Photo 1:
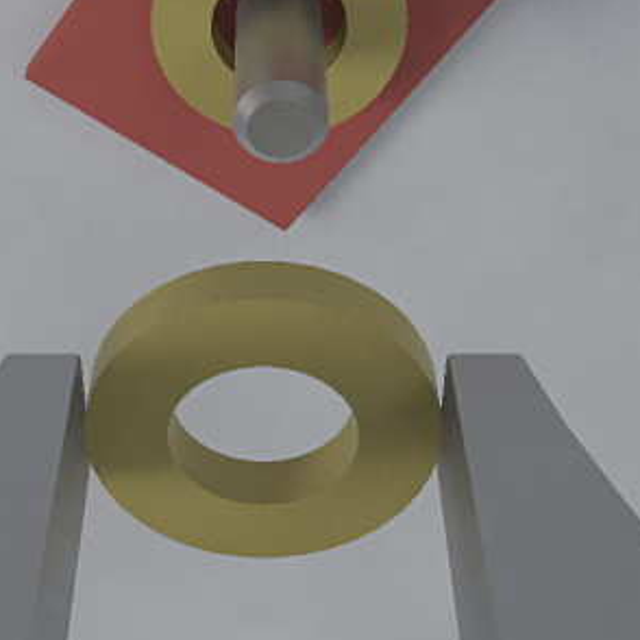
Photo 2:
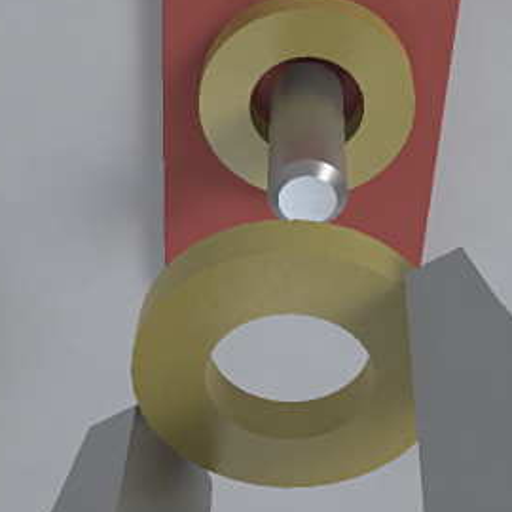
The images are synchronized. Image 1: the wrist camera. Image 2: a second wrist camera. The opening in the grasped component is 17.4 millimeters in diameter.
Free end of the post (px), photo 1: (281, 129)
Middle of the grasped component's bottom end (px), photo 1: (263, 395)
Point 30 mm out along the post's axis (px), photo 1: (284, 295)
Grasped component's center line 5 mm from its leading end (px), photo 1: (263, 433)
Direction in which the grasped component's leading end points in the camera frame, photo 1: [0.02, -0.59, 0.81]
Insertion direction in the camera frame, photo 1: [0.02, -0.59, 0.81]
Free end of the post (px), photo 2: (307, 200)
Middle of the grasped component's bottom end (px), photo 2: (290, 342)
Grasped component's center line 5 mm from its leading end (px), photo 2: (289, 374)
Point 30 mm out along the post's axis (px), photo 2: (308, 350)
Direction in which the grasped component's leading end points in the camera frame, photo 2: [0.02, -0.59, 0.81]
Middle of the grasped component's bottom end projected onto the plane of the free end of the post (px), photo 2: (292, 156)
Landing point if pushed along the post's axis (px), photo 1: (263, 180)
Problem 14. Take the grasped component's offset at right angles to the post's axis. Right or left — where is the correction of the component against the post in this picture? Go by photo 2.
Right
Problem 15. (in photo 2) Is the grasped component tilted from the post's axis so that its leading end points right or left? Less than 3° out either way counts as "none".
none
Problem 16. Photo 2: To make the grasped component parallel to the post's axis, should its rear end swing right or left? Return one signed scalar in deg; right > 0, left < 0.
0
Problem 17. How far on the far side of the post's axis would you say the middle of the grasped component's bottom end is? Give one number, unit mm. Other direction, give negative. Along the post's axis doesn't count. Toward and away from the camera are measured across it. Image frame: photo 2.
-7
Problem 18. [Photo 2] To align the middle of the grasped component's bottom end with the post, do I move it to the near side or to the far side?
Far side
